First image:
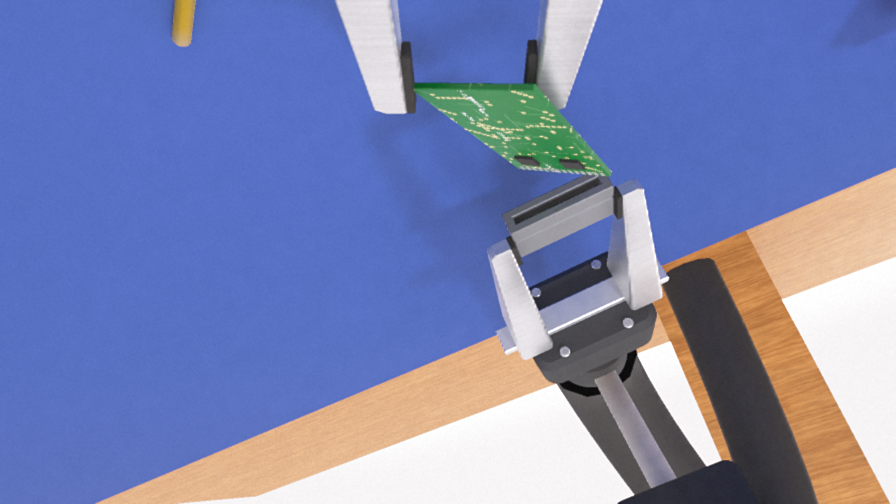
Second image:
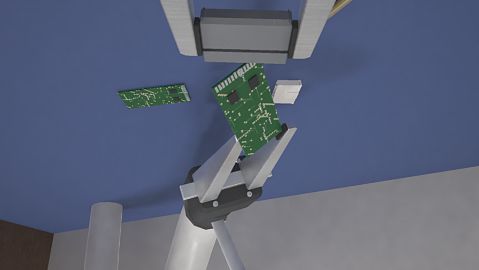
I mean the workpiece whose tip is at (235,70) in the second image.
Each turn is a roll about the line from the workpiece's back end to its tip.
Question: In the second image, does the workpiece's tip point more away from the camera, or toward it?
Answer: toward
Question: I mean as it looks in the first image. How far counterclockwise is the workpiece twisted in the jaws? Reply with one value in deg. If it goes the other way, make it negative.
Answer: -12
